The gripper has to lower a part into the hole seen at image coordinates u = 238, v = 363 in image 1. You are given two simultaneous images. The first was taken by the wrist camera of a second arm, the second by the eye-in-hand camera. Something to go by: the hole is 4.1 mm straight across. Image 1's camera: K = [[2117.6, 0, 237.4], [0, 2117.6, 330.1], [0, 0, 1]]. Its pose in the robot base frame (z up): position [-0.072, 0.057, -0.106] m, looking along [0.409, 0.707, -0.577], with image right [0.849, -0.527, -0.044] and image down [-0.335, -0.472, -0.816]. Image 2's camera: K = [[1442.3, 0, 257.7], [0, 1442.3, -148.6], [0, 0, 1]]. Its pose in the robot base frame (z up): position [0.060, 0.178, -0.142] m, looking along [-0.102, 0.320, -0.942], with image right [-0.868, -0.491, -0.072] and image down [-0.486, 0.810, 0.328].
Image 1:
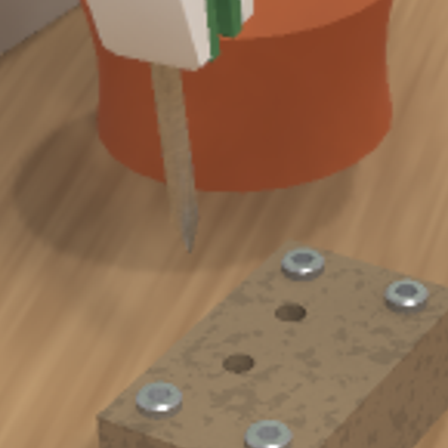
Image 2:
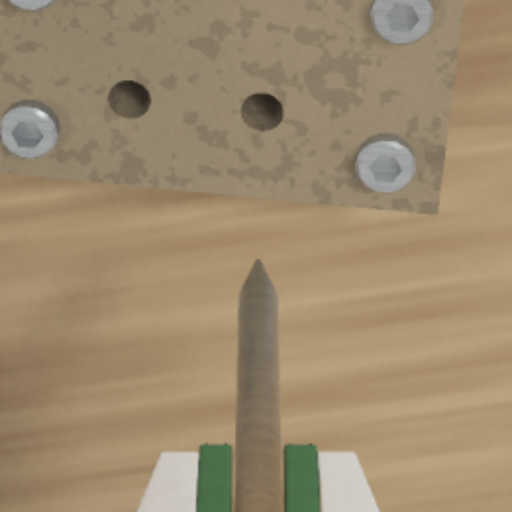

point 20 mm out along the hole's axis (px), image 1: (231, 227)
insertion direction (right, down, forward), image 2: [0.07, -0.33, 0.94]
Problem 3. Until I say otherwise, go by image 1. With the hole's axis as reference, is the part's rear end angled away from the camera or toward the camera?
toward
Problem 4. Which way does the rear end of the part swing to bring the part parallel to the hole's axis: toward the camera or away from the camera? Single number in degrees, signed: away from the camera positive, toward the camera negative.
3
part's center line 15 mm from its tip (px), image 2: (258, 383)
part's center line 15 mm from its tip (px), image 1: (175, 148)
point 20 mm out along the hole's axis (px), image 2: (244, 235)
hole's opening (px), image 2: (262, 112)
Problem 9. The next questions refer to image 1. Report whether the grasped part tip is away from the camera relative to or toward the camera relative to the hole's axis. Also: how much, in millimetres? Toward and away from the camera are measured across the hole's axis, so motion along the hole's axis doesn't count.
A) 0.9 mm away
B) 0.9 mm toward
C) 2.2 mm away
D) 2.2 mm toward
C
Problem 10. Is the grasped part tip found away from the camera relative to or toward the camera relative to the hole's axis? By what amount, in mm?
away, 2.2 mm
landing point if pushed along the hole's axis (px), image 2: (269, 164)
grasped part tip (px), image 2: (258, 261)
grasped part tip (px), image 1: (189, 252)
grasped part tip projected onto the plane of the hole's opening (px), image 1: (196, 355)
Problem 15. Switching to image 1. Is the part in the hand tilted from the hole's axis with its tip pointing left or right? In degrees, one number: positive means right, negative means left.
3
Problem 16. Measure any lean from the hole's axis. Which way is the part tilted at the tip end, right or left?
Right
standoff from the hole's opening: 15.4 mm
